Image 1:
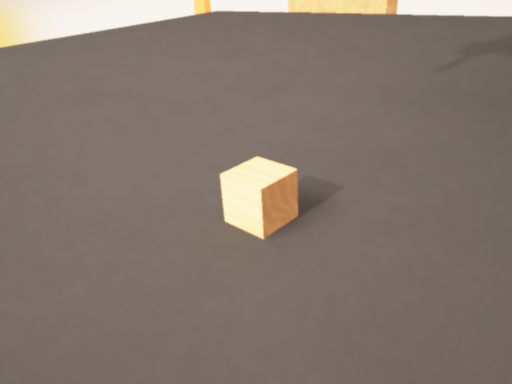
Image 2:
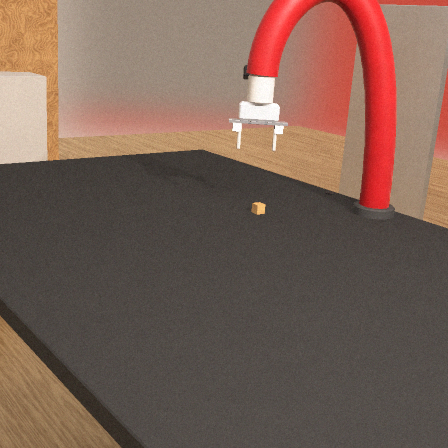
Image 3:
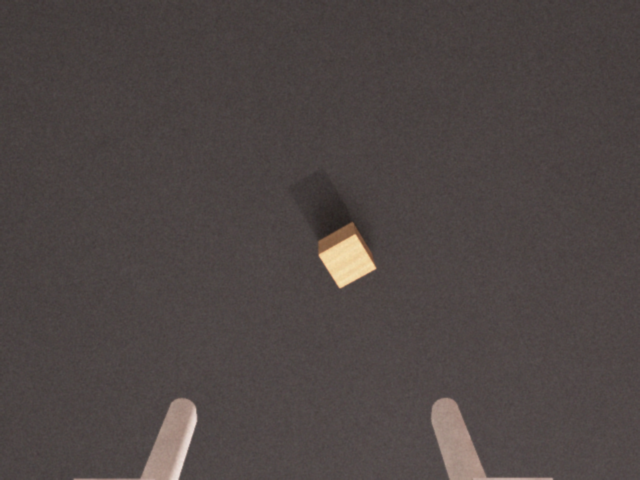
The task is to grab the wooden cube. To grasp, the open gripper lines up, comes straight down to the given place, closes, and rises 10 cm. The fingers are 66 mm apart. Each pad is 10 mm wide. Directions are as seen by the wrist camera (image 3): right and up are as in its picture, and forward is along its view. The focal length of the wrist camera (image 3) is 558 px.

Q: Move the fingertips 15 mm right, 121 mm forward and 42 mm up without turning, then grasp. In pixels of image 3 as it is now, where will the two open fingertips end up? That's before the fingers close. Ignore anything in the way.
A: (280, 251) and (412, 251)

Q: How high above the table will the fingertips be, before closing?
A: 7 mm

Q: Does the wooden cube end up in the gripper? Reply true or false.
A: true

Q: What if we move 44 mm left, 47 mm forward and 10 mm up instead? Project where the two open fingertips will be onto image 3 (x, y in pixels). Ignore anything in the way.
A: (105, 343) and (285, 343)

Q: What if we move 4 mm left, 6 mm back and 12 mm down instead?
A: (177, 460) and (419, 460)

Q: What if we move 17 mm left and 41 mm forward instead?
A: (174, 375) and (359, 375)

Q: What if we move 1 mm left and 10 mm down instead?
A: (193, 444) and (426, 444)
